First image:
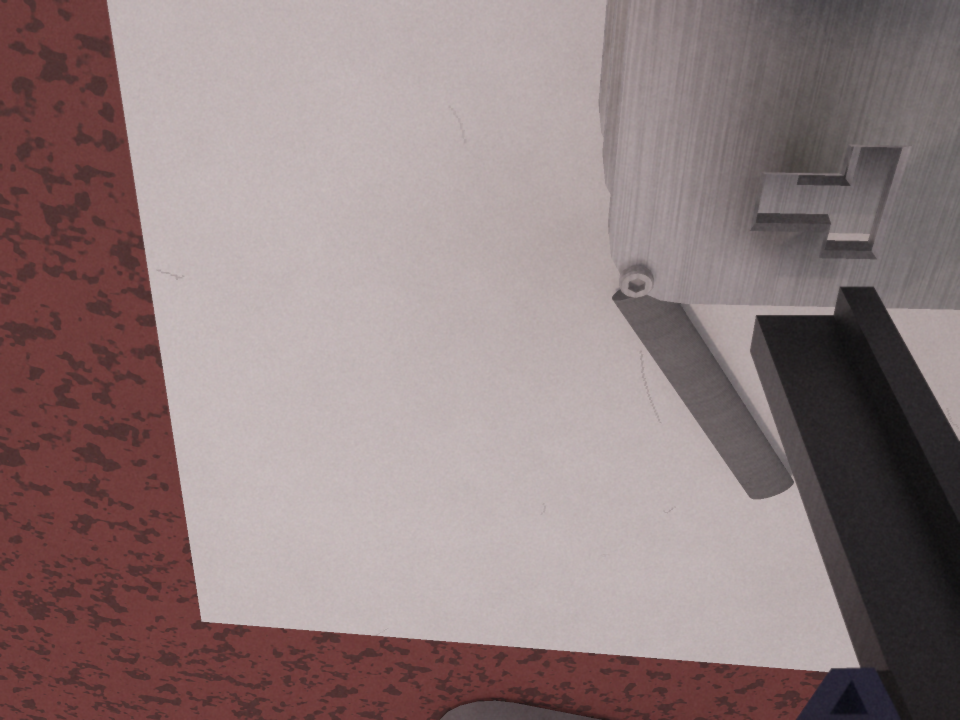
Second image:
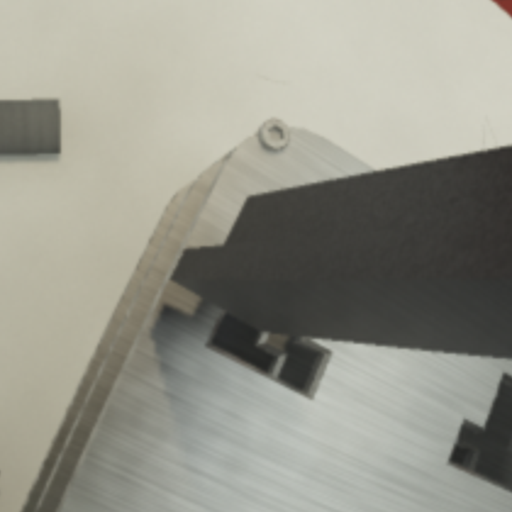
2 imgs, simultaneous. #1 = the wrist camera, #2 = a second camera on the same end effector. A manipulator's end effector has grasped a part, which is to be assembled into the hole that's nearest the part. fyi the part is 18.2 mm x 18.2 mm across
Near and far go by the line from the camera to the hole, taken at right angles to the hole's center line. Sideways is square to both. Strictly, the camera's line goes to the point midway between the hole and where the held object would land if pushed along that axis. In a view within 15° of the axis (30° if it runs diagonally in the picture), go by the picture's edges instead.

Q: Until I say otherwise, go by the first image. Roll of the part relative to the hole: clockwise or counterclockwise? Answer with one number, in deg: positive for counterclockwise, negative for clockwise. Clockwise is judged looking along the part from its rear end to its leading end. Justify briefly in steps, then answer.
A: Across its leading end, its midline runs from (757, 330) to (855, 330)
Matched to the hole, that would run from (757, 330) to (855, 330)
So it's rolled about 0°
Answer: 0
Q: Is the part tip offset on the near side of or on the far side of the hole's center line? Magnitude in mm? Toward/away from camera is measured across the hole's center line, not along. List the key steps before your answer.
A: The first image: leading end at (806, 330), hole at (824, 203)
The second image: leading end at (238, 256), hole at (285, 317)
Let g be the gap along the axis, d the offset away from the first image's camera, and s the offset to the right in the first image
s ≈ -8.4 mm
In the first image it looks 19.0 mm out along the axis: 0.61 g + 0.79 d + 0.03 s = 19.0
In the second image it looks -6.0 mm out along the axis: 0.39 g - 0.91 d - 0.17 s = -6.0
Solving: g = 13.5 mm, d = 13.9 mm
Answer: Far side, 13.9 mm
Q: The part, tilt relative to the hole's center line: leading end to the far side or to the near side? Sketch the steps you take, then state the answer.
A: Leading end at (806, 330)
50 mm back along its center line: (899, 544)
If it were straight, that would be at (872, 579)
The difference has a component of 25.8 px to the near side
At about 4.49 px/mm, that's 25.8 / 4.49 = 5.7 mm
Its rear end leans asin(5.7 / 50) = 7° that way, so its leading end points to the far side
Answer: Far side
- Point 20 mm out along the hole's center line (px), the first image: (849, 280)
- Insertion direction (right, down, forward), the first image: [0.04, -0.69, 0.73]
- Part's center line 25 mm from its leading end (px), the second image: (319, 251)
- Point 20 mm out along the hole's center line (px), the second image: (333, 310)
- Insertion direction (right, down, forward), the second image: [-0.45, 0.16, 0.88]
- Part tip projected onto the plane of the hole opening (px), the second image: (213, 265)
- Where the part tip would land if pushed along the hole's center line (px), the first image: (792, 279)
